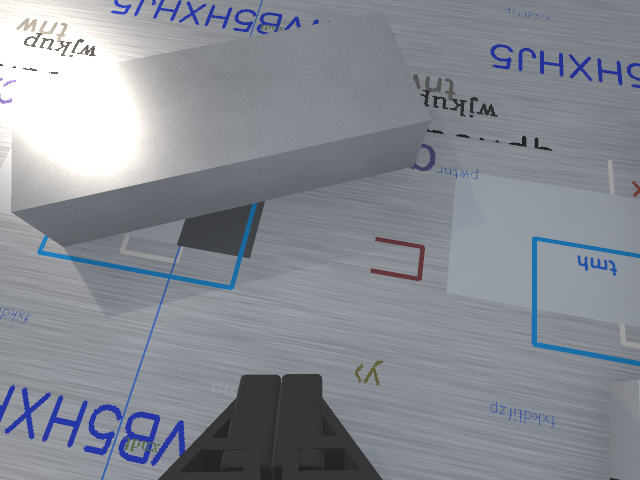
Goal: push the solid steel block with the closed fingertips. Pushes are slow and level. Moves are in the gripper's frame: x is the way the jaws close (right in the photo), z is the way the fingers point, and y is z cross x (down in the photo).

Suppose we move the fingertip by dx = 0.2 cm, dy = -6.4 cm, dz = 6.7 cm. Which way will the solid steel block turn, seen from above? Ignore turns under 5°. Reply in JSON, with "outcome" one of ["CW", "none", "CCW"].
{"outcome": "CCW"}

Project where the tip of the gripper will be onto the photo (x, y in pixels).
(293, 115)

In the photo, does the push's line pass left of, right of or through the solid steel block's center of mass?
Right of it
